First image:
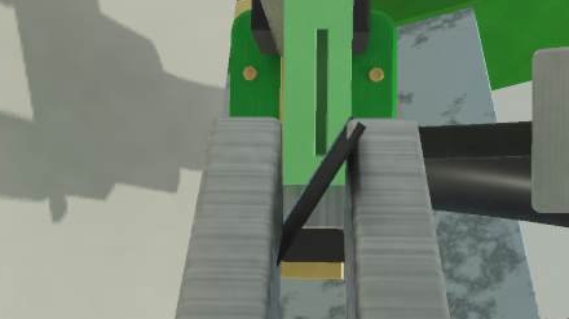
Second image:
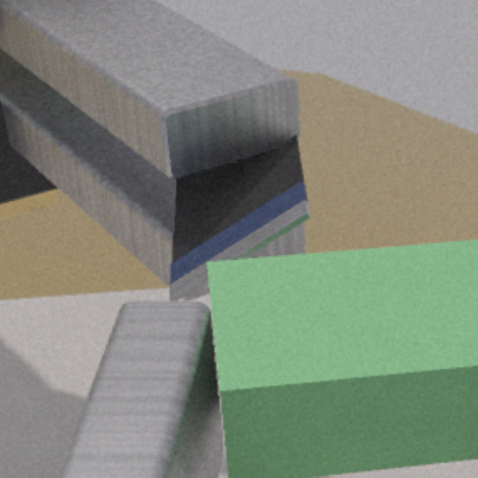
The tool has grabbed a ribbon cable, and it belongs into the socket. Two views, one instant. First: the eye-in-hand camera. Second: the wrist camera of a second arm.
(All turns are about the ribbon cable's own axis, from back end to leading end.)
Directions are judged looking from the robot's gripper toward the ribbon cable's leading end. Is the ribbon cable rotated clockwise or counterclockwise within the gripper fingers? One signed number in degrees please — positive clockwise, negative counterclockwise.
32
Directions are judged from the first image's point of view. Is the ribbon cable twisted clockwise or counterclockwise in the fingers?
Clockwise
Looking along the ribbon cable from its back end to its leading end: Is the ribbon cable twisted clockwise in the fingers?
Yes
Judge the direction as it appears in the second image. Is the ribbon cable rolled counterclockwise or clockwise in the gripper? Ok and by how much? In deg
32° counterclockwise
